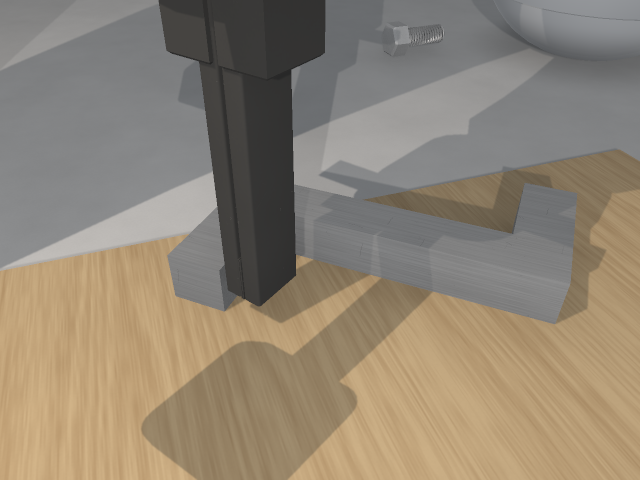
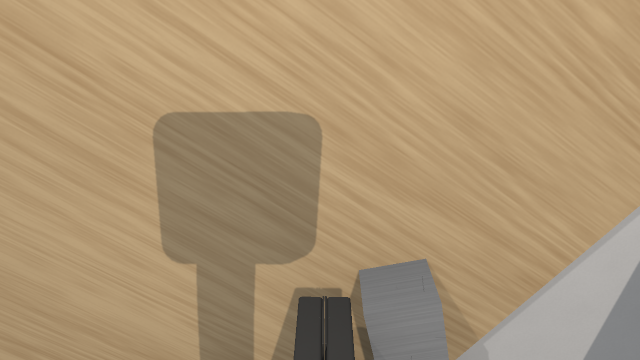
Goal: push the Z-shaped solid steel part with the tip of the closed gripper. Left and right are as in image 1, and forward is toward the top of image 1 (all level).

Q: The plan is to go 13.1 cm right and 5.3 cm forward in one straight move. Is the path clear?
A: No.
